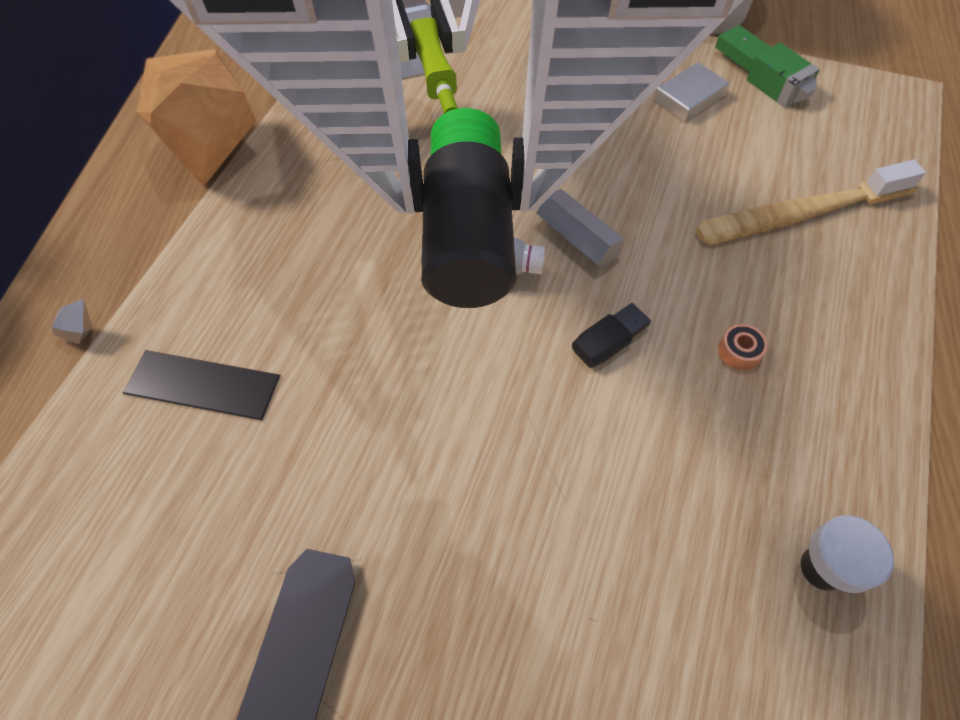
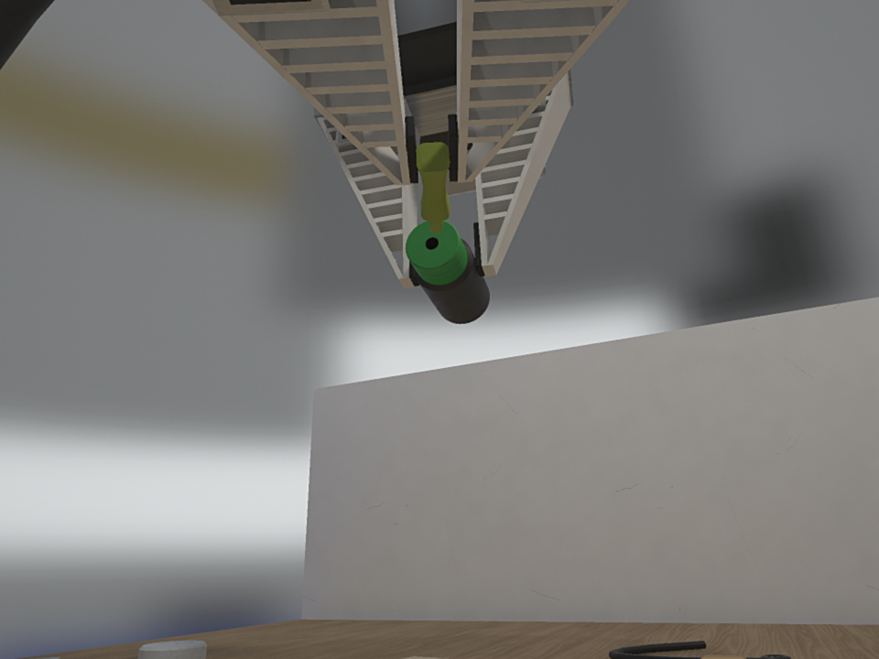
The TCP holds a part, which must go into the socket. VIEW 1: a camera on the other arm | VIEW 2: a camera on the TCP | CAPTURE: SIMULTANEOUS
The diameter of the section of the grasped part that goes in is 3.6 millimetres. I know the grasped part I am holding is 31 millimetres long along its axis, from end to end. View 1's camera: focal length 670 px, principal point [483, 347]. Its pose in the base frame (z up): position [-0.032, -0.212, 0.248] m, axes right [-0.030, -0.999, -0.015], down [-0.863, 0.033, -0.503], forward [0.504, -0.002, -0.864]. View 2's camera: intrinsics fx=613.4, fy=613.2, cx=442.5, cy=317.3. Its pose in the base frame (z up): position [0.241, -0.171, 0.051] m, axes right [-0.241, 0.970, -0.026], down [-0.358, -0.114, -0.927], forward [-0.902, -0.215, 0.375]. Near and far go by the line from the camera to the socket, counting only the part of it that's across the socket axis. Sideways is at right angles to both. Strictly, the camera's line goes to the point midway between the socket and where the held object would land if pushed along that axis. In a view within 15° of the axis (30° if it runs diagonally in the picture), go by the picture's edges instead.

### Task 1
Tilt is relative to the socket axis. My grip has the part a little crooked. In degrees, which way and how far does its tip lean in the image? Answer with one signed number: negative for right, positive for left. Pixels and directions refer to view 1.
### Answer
-13°
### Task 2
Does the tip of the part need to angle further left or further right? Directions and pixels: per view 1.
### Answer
Further left
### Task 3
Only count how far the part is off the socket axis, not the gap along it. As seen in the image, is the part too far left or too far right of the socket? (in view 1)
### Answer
Too far left
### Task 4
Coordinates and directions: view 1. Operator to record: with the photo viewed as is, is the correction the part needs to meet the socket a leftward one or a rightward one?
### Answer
Rightward
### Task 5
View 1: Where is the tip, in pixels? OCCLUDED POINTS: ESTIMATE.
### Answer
[451, 113]
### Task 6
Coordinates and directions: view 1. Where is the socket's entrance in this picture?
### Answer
[465, 135]
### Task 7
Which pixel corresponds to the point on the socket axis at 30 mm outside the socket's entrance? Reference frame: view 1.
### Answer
[463, 54]
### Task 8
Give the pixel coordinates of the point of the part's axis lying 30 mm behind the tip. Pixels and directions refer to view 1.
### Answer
[424, 35]
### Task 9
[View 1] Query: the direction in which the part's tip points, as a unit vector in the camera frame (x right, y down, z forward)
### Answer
[0.26, 0.84, -0.48]
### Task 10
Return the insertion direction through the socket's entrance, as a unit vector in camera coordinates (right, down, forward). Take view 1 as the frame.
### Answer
[0.03, 0.86, -0.51]
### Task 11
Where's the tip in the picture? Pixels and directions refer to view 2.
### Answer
[436, 228]
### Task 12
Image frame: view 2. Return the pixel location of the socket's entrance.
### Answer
[431, 243]
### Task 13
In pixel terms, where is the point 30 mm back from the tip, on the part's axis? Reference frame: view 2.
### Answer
[433, 160]
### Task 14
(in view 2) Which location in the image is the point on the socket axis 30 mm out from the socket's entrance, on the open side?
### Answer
[400, 187]
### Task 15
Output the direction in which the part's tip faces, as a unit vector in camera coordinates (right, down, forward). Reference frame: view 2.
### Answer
[0.01, 0.39, 0.92]
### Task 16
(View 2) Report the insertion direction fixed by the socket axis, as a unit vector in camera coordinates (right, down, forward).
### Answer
[0.24, 0.35, 0.91]
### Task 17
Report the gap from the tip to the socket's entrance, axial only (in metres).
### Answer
0.0077 m
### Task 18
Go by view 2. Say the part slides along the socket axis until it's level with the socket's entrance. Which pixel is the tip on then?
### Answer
[442, 241]
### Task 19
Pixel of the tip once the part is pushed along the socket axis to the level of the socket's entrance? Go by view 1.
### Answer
[451, 135]
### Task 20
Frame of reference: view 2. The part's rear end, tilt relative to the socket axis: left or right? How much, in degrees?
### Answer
right, 13°
